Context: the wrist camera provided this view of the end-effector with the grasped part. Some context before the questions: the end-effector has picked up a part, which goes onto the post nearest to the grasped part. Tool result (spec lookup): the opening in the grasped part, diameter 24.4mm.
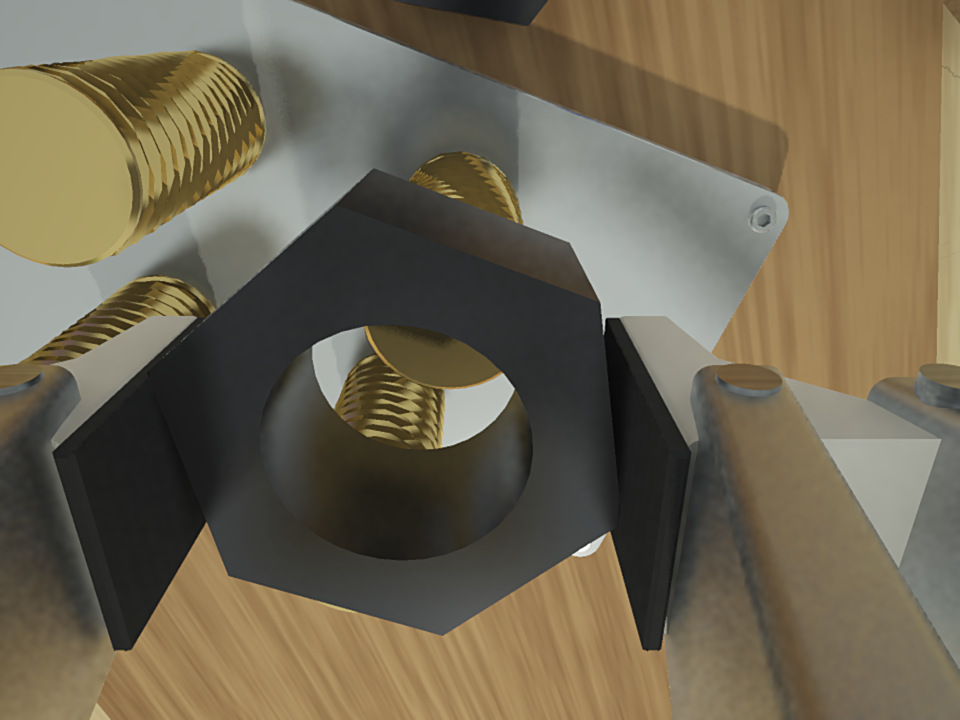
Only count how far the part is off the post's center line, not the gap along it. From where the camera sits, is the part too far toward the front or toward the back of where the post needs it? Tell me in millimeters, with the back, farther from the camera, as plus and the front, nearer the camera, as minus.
+2.3 mm
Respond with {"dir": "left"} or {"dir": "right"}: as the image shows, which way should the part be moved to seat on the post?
{"dir": "right"}
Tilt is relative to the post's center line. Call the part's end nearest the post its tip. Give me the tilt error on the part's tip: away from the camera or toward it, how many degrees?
Away from the camera, 2.8°
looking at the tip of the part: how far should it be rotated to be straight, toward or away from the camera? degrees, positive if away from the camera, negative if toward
-2.8°
